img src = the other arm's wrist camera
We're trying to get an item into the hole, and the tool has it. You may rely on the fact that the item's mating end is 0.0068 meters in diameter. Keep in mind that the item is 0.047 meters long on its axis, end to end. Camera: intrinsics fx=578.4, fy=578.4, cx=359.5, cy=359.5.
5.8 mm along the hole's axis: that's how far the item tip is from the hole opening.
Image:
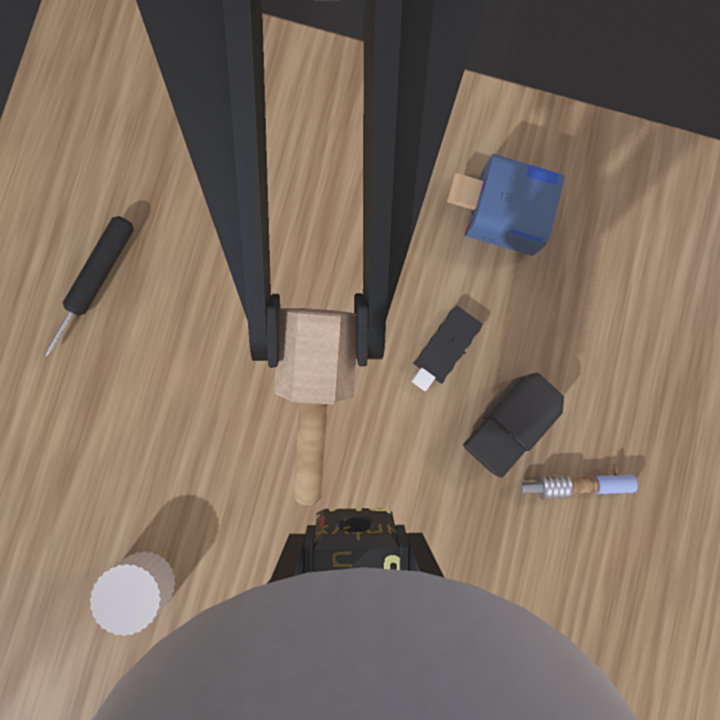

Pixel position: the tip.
[307, 501]
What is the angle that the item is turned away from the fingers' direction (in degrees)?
10 deg
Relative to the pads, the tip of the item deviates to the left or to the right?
Left
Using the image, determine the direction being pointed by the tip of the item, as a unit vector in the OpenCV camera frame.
[-0.07, 0.99, 0.13]
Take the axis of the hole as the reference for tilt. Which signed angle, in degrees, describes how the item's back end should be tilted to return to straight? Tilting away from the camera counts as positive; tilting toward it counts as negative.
-3°
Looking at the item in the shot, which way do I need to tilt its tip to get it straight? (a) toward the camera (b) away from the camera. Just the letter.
b
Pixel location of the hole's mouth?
[354, 523]
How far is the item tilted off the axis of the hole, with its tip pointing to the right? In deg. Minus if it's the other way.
-4
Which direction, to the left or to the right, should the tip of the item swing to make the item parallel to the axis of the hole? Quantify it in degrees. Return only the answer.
Right, 4 deg
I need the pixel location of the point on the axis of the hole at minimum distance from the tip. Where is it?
[354, 500]
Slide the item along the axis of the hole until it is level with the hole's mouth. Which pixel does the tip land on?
[307, 523]
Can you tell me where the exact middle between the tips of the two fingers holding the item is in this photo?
[318, 357]
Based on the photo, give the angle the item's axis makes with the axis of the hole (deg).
5 deg
